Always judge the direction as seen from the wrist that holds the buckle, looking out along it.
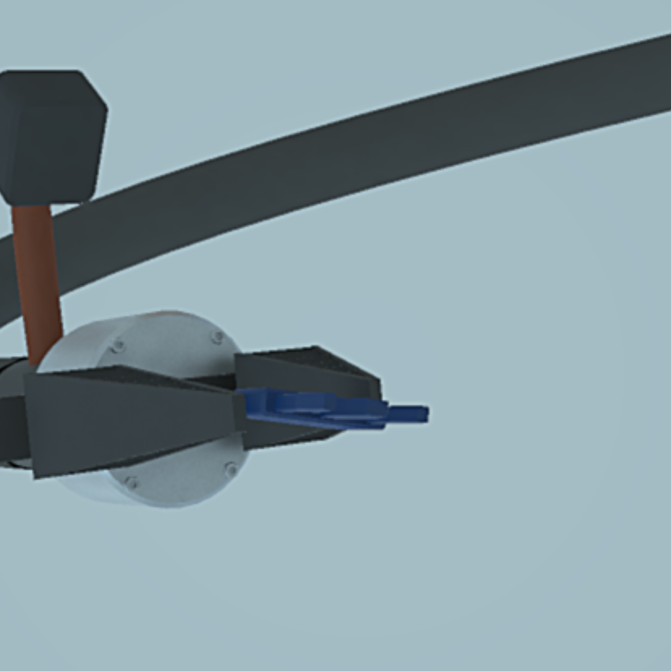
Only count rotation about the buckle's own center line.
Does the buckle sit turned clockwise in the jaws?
No
